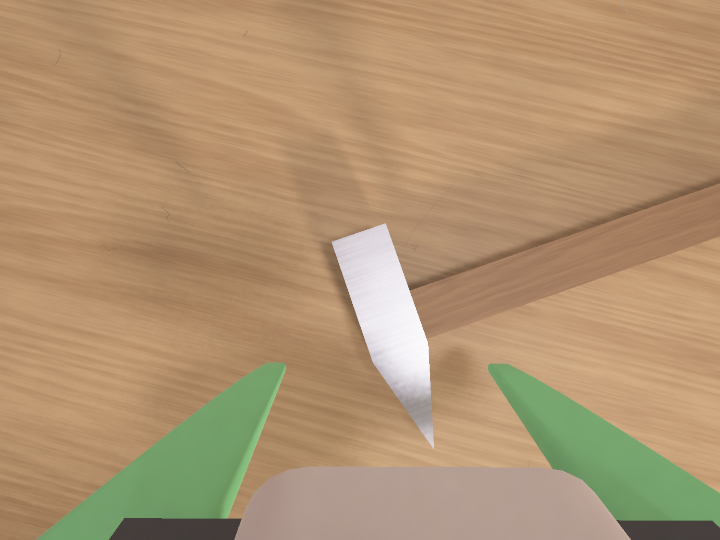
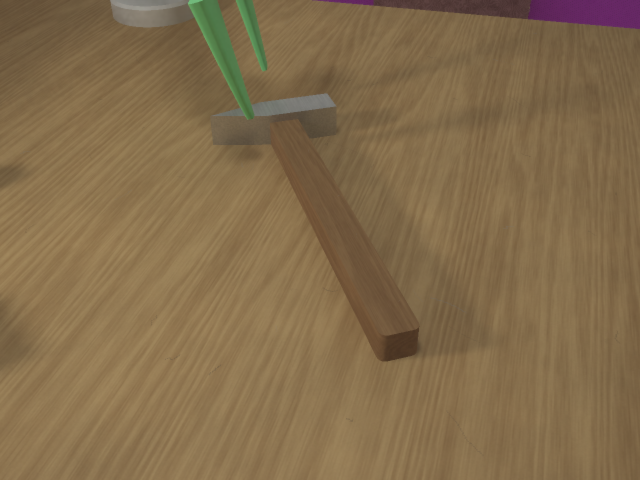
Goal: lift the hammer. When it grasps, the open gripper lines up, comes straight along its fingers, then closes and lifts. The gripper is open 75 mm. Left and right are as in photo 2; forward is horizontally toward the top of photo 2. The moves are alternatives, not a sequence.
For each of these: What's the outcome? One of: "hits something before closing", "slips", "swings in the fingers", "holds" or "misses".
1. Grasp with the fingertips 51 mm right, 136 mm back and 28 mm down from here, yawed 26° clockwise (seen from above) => swings in the fingers
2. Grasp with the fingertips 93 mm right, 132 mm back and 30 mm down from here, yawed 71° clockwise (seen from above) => hits something before closing
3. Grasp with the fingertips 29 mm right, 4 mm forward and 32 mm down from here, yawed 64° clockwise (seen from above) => hits something before closing
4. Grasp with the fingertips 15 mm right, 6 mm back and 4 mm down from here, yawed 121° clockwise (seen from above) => misses
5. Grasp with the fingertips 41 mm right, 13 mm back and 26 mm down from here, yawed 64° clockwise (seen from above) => holds
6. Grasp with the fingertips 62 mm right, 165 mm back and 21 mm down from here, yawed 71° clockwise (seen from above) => swings in the fingers
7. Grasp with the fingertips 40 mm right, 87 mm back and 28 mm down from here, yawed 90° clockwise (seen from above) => swings in the fingers
